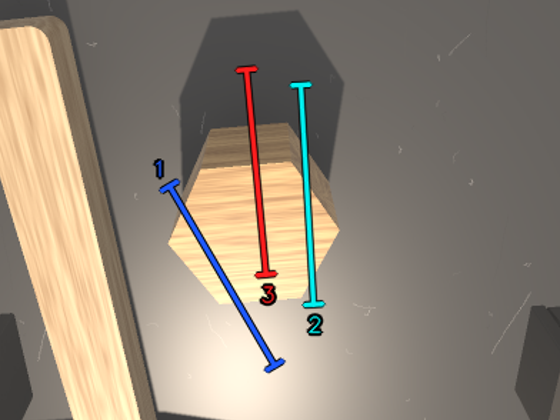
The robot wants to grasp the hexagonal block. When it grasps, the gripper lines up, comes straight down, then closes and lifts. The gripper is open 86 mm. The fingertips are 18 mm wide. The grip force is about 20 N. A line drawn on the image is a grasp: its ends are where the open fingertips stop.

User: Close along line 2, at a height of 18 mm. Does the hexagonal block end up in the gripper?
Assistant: Yes.
